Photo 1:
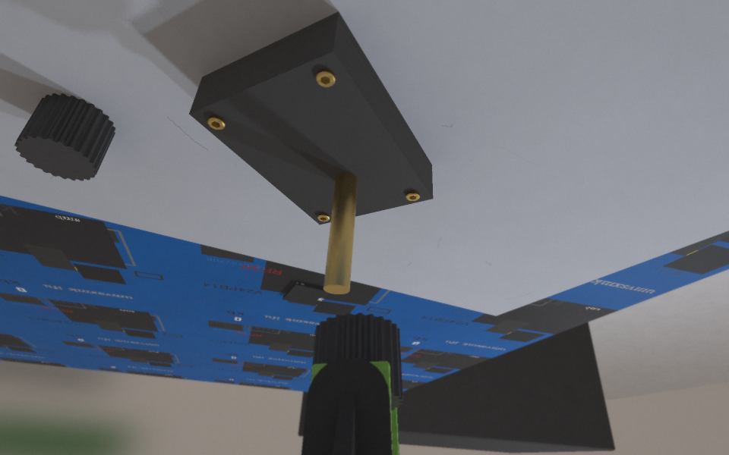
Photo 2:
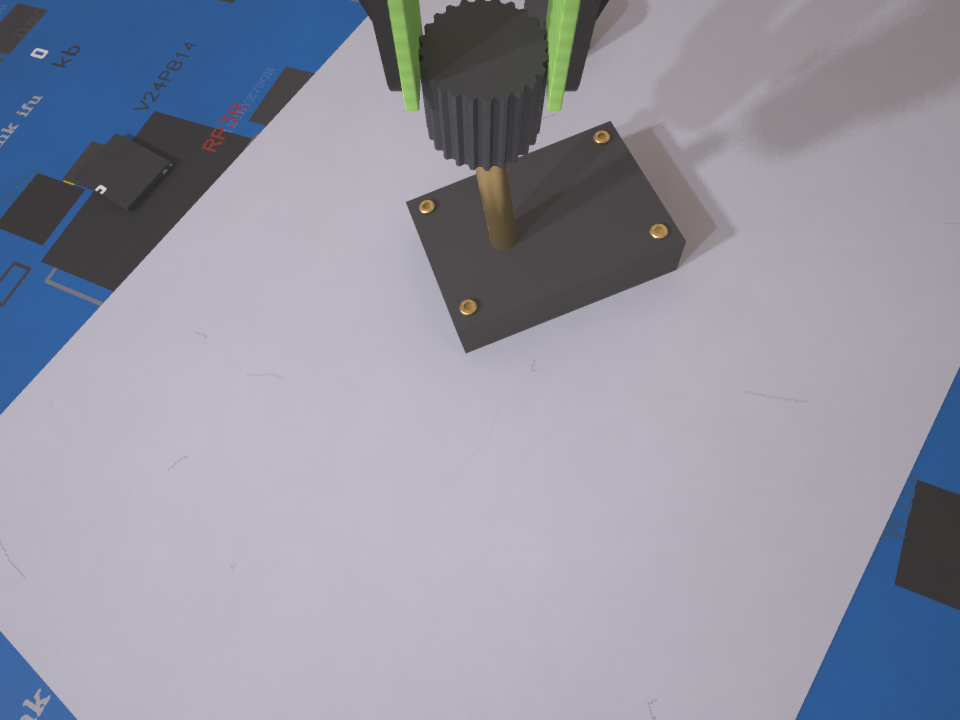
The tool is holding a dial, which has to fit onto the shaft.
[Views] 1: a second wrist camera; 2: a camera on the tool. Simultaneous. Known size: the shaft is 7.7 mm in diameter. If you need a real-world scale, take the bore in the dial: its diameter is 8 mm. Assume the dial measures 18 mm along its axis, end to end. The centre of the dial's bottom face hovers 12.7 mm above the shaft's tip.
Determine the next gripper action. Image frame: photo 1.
Tilt the dial's tail end 2 degrees to the left and 8 degrees away from the viewer, pivoting on its leading end. Shift the dial 6.8 mm to the left and 2.4 mm away from the viewer. Then push it straight on.
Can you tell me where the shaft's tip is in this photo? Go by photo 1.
[336, 289]
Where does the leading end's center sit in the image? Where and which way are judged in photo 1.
[357, 332]
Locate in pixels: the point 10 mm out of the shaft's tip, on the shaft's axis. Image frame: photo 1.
[333, 323]
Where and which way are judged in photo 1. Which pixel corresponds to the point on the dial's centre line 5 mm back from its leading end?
[357, 349]
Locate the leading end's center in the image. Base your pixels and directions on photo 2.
[483, 122]
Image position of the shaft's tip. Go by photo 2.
[486, 140]
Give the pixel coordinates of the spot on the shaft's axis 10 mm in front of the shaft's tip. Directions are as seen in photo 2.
[480, 106]
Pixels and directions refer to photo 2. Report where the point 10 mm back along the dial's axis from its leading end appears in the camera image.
[483, 85]
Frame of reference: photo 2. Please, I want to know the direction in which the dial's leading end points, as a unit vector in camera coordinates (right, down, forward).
[0.01, 0.31, 0.95]
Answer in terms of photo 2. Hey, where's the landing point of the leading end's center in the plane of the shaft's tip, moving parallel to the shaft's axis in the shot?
[491, 165]
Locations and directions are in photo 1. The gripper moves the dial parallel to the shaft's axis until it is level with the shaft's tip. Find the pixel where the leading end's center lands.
[360, 288]
